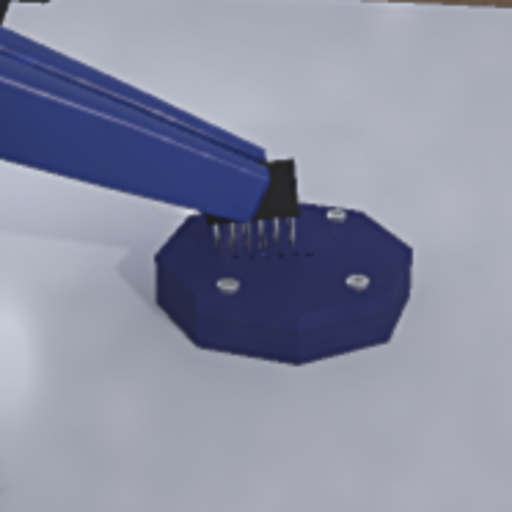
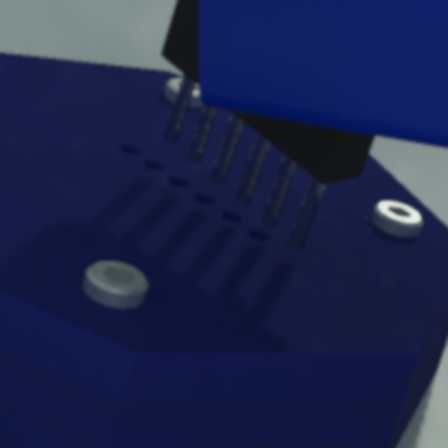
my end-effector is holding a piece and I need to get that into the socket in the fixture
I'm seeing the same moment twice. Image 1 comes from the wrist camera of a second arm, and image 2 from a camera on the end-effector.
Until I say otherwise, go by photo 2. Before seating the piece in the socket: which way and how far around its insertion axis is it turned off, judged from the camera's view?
clockwise 2°
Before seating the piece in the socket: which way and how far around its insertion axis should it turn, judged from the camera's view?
counterclockwise 2°
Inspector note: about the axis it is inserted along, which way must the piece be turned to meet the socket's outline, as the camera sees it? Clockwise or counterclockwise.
counterclockwise
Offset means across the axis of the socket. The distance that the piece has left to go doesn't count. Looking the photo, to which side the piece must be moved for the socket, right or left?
Left
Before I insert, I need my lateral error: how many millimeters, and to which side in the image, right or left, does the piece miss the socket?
3 mm, right
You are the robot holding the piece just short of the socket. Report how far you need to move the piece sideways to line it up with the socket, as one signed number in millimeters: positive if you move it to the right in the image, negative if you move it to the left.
-3 mm
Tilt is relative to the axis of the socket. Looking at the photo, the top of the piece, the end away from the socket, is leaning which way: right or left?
right
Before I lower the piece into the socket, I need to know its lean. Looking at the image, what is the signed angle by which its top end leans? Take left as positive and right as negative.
-2°
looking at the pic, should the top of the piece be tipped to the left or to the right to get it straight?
left
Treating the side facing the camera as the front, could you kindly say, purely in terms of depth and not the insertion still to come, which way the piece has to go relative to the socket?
Toward the back
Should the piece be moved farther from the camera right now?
Yes
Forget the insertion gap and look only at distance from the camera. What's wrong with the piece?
Too close to the camera.
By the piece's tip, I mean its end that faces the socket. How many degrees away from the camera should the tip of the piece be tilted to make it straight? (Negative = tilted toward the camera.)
-6°
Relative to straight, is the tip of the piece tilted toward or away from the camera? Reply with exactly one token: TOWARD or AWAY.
AWAY
